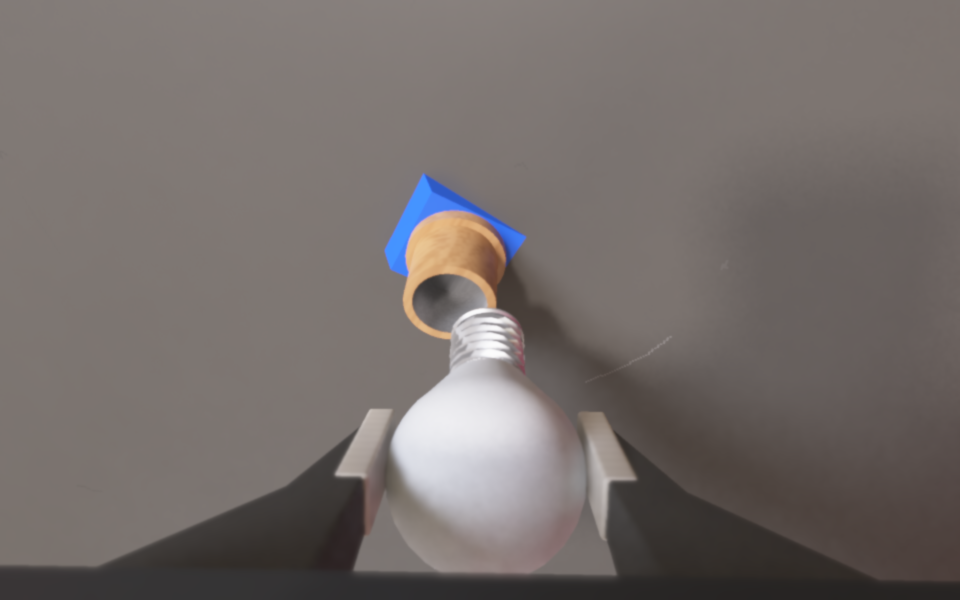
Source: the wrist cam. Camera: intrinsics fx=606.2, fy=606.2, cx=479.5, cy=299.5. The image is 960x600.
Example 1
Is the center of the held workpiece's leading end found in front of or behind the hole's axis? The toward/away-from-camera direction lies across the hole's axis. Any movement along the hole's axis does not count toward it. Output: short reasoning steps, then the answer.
Leading end at (487, 333), hole at (449, 304)
Gap along the axis ≈ 6.5 mm
Pushed straight in, it lands at (488, 315)
Its miss has a component of 7.4 px away from the viewer
Scale that way ≈ 3.23 px/mm
Offset = 7.4 / 3.23 = 2.3 mm
=> behind

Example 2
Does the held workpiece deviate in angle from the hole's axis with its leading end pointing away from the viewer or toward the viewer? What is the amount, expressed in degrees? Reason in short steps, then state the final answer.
If it were straight, the held workpiece would be seen about 41° from end-on
It's seen about 42° from end-on
Its rear end leans 42 - 41 = 1° away from the viewer, so its leading end points toward the viewer
=> 1° toward

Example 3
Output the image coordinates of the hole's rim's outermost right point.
(487, 308)

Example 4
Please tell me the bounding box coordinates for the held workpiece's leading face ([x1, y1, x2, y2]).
[454, 308, 520, 356]

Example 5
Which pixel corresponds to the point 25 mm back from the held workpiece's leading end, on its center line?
(486, 416)

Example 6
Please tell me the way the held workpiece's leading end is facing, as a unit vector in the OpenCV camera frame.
[0.02, -0.63, 0.78]

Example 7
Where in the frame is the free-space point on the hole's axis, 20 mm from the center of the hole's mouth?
(441, 362)

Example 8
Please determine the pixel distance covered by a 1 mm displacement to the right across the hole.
4.2

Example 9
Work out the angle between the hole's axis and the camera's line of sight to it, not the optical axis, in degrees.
39

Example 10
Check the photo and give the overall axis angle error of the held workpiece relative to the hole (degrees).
2
